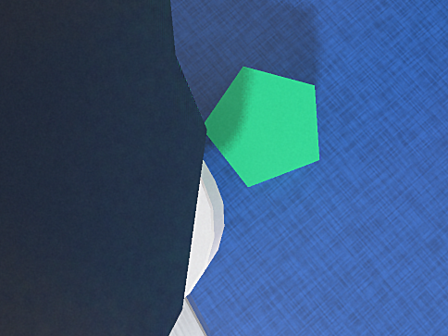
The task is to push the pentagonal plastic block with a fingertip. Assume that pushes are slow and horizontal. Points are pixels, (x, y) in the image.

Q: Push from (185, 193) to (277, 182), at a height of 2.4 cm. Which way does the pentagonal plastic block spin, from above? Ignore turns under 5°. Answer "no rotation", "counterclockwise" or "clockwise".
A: counterclockwise
